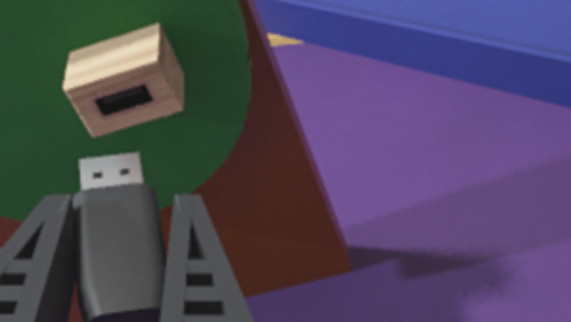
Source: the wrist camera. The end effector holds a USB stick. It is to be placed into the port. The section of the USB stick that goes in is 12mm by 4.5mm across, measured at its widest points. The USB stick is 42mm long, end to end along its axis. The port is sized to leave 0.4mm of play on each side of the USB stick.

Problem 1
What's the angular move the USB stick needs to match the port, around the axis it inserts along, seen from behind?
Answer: 19.1 degrees counterclockwise
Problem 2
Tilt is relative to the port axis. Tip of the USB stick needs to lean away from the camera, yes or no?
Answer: No
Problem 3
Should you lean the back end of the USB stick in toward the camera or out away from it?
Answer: away
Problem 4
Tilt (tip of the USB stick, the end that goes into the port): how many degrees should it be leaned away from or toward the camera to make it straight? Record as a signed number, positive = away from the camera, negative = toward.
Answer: -1.8°
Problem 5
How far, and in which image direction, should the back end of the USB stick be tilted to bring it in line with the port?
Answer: 8.3° to the left
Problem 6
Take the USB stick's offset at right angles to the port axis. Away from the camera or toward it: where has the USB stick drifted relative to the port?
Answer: Toward it
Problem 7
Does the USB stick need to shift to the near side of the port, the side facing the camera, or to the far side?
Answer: far
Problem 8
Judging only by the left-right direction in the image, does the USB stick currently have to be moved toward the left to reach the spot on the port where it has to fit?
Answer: No
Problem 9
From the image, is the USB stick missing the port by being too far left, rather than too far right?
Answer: Yes
